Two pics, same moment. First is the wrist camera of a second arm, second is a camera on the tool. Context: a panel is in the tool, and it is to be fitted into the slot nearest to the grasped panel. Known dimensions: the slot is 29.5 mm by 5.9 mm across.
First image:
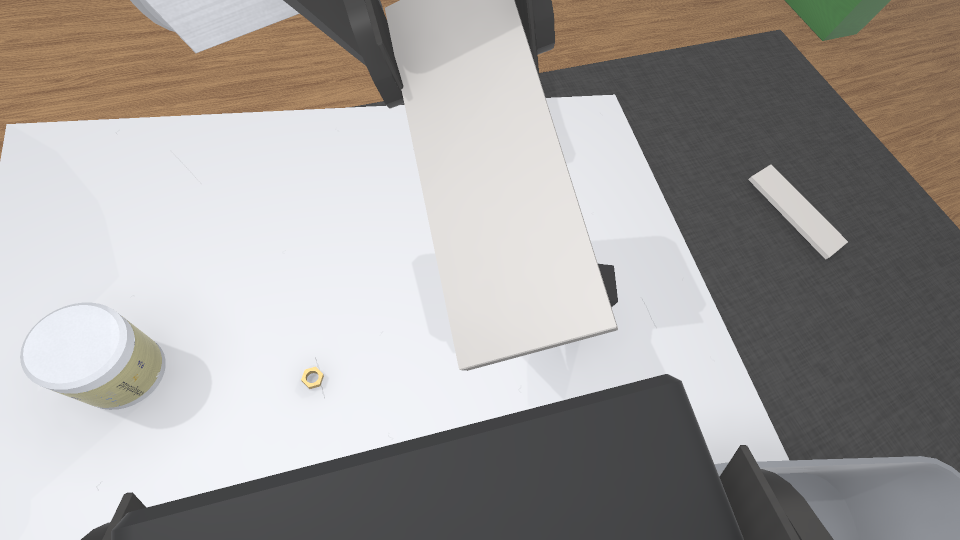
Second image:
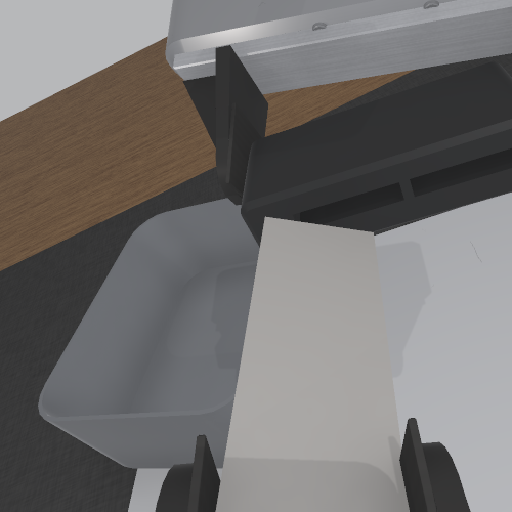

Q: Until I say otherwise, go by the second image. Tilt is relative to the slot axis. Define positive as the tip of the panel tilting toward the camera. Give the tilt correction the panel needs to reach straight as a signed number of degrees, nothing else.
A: 2.0
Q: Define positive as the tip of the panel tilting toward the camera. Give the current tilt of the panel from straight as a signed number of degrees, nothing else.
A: -2.0
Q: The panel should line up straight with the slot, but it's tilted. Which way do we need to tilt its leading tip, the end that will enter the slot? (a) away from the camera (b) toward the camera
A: b
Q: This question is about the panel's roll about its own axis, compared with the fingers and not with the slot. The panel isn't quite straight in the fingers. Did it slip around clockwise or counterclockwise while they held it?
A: It slipped around clockwise, 10.7 degrees.
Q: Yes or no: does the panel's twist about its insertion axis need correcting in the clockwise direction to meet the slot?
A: No
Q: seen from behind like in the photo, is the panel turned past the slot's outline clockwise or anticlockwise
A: clockwise
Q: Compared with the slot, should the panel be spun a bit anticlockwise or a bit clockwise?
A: anticlockwise
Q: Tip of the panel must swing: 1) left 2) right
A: 1
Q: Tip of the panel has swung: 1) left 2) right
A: 2
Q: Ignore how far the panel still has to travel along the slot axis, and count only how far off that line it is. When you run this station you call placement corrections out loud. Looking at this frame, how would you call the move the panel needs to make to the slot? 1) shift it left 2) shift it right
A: 2
